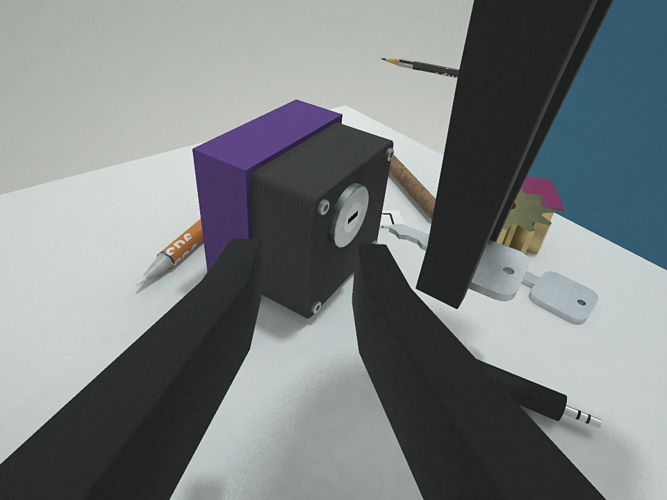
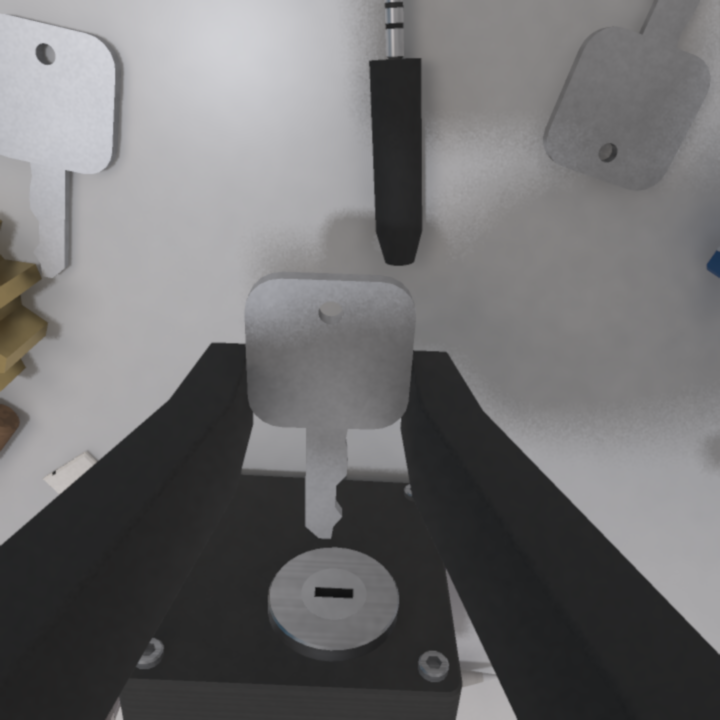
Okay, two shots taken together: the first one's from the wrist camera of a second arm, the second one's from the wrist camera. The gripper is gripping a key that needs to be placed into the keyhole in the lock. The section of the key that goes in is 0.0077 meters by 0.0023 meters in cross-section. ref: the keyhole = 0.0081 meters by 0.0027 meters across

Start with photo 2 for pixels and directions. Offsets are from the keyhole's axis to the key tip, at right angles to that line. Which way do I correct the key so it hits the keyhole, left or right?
right
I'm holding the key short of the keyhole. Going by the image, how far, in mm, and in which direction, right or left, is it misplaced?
2.3 mm, left
